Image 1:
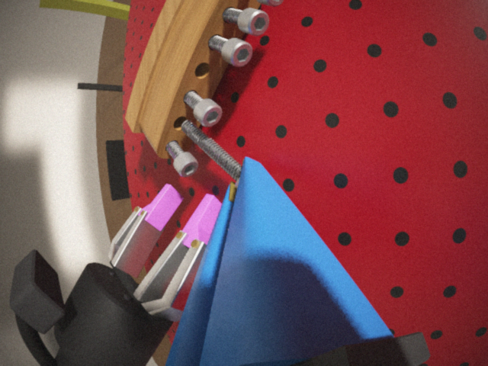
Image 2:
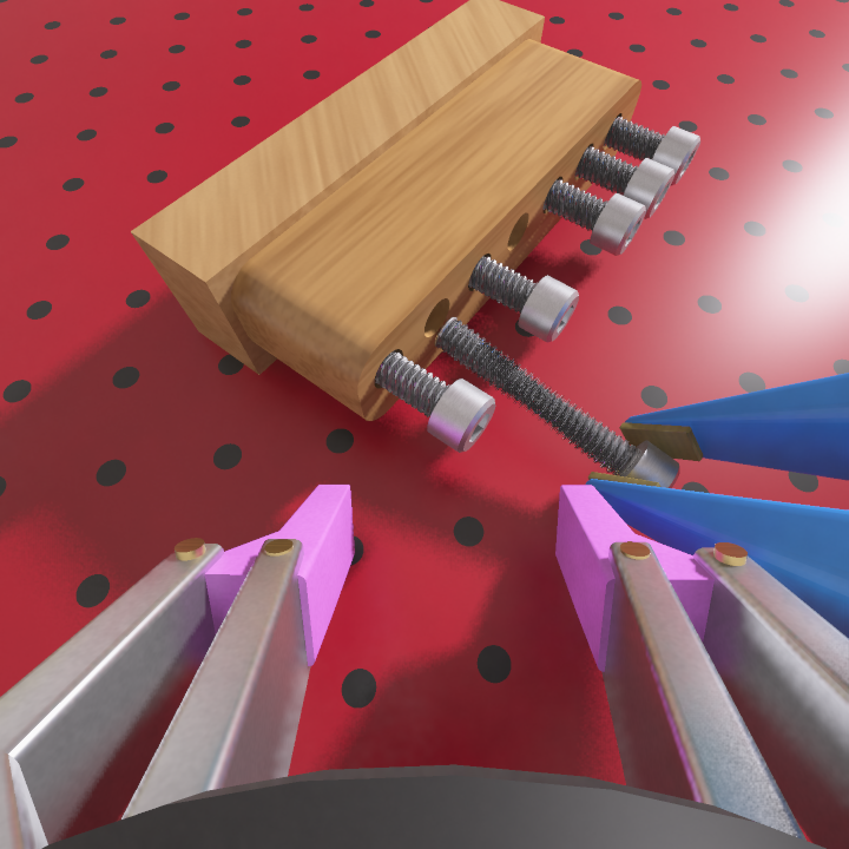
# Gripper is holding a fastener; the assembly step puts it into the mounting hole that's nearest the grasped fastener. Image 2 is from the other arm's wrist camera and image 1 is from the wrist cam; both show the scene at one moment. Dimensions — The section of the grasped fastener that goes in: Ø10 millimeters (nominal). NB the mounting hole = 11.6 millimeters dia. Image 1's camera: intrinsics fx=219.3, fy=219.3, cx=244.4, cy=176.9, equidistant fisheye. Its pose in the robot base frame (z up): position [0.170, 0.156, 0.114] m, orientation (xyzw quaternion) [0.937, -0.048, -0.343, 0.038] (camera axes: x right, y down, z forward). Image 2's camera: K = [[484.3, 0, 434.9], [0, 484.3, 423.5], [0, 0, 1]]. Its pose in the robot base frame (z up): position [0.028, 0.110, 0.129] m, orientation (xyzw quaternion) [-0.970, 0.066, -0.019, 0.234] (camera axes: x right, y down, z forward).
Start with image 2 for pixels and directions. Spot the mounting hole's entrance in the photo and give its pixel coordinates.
[437, 318]
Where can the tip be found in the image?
[444, 331]
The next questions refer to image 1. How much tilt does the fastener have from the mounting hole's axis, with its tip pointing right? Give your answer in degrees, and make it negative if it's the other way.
-4
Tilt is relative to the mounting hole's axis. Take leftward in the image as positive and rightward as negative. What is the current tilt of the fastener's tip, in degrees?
4°
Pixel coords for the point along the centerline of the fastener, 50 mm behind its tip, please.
[233, 168]
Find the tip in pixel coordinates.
[186, 125]
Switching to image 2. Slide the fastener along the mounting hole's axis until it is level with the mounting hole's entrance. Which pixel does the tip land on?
[436, 326]
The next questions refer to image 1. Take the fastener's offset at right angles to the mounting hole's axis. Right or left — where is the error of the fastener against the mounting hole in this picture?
Right
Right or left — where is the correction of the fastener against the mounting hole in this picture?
Left
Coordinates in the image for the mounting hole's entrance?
[180, 123]
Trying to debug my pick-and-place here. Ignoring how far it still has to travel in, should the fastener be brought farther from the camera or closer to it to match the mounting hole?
Closer
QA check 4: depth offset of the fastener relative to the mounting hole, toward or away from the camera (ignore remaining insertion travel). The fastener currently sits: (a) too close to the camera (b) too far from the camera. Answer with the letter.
b
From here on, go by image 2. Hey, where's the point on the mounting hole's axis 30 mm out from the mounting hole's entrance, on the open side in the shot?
[532, 374]
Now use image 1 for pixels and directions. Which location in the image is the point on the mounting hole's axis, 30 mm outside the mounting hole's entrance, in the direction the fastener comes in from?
[201, 146]
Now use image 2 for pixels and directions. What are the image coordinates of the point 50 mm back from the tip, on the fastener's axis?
[595, 441]
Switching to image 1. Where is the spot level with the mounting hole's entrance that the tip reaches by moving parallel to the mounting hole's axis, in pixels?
[184, 123]
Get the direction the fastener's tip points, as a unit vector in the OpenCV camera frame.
[-0.70, -0.64, 0.32]
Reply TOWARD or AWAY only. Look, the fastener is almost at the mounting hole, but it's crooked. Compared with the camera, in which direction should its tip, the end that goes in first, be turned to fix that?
AWAY
